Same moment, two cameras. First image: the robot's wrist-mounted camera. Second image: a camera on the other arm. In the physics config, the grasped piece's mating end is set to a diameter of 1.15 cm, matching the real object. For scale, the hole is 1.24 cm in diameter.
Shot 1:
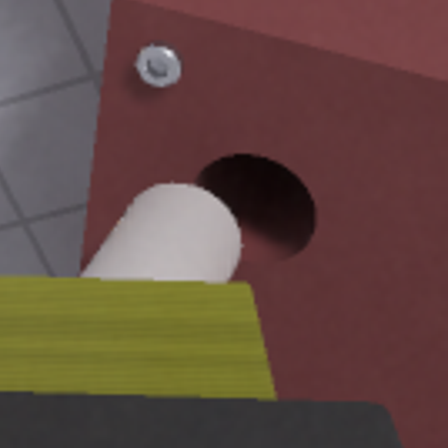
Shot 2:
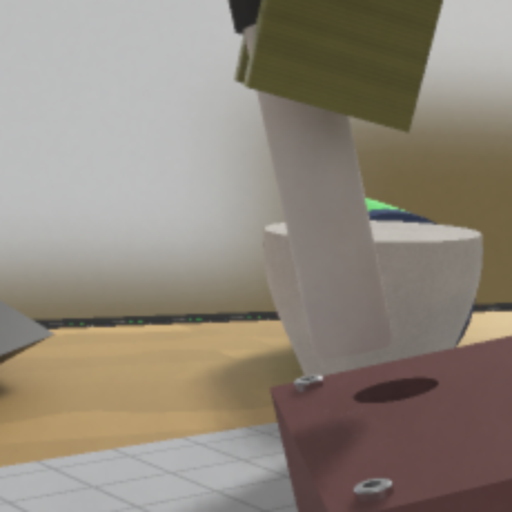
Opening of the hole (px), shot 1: (252, 209)
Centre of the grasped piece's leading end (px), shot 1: (184, 233)
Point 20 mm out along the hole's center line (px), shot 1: (186, 334)
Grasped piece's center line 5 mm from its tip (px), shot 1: (168, 259)
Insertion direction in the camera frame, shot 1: [0.41, -0.63, 0.66]
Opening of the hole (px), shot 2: (395, 390)
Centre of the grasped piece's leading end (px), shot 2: (354, 351)
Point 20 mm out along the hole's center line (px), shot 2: (368, 252)
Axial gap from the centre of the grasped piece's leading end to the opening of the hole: 0.0068 m
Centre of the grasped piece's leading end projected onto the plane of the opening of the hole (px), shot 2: (364, 396)
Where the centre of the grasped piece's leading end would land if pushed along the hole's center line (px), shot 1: (207, 194)
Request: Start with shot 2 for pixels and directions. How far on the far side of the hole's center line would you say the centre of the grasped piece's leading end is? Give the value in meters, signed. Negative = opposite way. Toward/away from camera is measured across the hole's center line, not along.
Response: -0.0003
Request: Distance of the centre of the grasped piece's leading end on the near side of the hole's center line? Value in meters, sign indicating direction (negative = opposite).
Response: 0.0003
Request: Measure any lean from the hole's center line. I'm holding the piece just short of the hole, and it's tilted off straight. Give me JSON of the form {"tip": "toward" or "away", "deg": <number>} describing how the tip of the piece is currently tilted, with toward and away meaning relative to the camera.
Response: {"tip": "toward", "deg": 6}
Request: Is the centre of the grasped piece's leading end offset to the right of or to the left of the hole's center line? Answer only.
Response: Left
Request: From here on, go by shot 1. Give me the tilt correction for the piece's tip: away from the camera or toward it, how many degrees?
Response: Toward the camera, 6°
